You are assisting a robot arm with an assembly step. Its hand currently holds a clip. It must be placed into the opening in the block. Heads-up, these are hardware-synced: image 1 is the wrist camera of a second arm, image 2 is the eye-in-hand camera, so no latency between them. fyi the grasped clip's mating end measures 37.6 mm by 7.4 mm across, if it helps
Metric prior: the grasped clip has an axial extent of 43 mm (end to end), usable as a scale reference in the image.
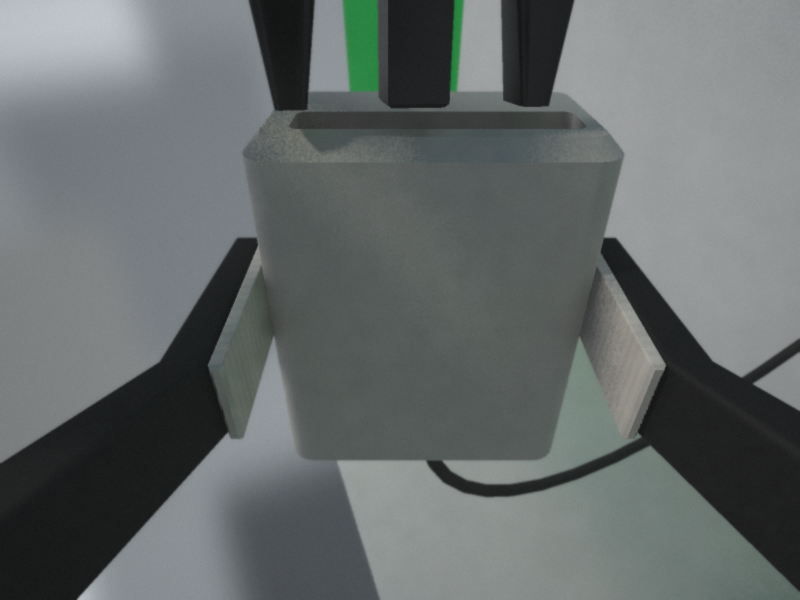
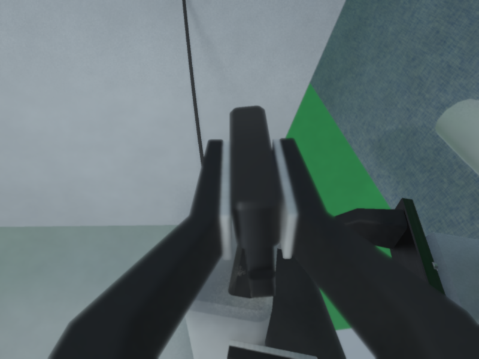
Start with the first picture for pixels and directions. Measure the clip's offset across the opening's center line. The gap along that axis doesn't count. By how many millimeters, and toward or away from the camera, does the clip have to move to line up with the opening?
4 mm away from the camera.
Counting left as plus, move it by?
-3 mm
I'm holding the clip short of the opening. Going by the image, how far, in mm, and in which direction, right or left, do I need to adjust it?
3 mm, right
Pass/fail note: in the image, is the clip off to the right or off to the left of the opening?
Off to the left
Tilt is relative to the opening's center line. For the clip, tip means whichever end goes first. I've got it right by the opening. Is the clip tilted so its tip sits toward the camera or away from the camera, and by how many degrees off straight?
Tip toward the camera, 7°
